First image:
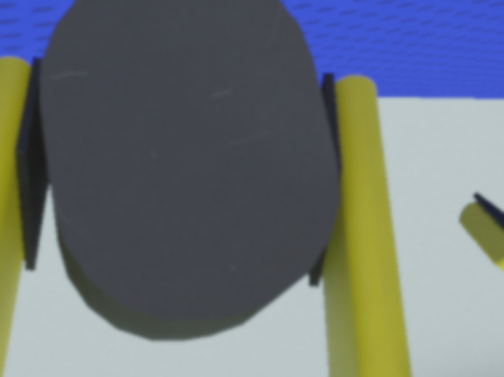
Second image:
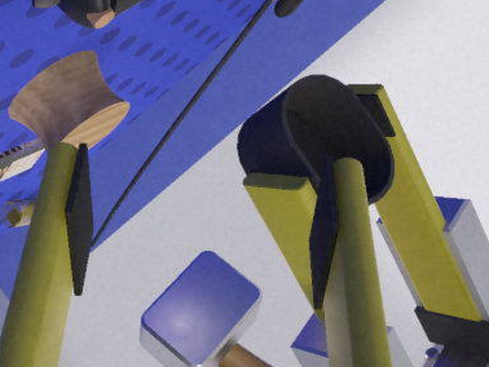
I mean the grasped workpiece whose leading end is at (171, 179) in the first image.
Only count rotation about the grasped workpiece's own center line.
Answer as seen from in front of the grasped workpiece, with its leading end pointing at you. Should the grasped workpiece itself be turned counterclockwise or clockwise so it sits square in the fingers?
Counterclockwise

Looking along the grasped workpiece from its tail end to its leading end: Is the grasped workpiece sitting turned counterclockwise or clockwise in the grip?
Counterclockwise
